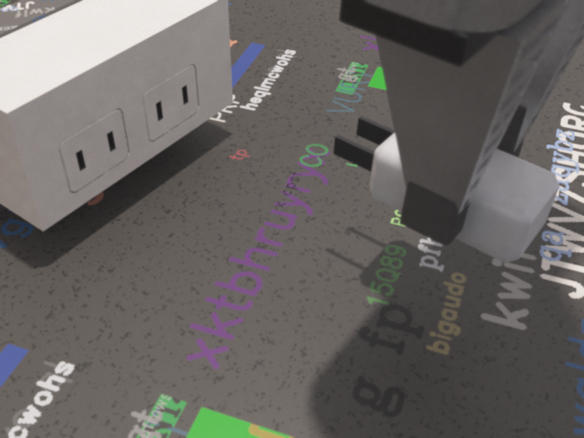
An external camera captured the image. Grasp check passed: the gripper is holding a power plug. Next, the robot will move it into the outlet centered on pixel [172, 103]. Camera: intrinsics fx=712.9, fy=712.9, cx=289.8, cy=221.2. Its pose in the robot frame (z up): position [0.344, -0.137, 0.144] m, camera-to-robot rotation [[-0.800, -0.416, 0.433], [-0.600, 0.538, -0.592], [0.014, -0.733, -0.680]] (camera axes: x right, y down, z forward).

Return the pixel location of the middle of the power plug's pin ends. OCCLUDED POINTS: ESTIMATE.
(346, 134)

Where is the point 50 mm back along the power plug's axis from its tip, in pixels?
(499, 203)

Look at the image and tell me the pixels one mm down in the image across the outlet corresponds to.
2.9

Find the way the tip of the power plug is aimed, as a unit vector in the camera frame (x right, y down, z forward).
[-0.80, -0.43, 0.42]

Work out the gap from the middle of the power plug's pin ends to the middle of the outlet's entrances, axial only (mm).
66.2 mm

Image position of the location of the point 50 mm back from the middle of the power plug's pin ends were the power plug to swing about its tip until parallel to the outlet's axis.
(500, 201)

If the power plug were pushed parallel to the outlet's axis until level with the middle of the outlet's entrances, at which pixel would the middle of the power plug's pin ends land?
(185, 64)

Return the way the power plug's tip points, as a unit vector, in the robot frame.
[1.00, 0.00, 0.02]

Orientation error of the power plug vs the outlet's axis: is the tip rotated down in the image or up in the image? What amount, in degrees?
up, 1°

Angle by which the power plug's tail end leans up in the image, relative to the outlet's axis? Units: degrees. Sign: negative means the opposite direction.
-1

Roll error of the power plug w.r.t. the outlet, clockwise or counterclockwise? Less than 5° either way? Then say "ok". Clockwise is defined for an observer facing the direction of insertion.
ok

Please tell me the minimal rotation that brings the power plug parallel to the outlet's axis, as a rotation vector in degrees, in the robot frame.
[0, 1, 0]

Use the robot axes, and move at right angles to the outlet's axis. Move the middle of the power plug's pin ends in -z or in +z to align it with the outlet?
-z

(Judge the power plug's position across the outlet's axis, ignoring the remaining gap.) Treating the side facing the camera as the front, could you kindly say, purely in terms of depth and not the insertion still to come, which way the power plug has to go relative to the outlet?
Toward the back

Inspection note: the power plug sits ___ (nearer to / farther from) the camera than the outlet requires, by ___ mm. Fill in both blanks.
Nearer to, 1.9 mm

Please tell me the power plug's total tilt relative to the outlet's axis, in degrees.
1°
